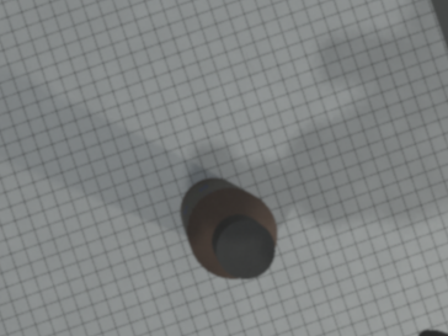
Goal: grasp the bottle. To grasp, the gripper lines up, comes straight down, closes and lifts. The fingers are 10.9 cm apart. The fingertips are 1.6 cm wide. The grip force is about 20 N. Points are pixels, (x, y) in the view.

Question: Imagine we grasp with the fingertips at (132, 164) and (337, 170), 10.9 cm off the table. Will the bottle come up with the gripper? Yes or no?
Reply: No
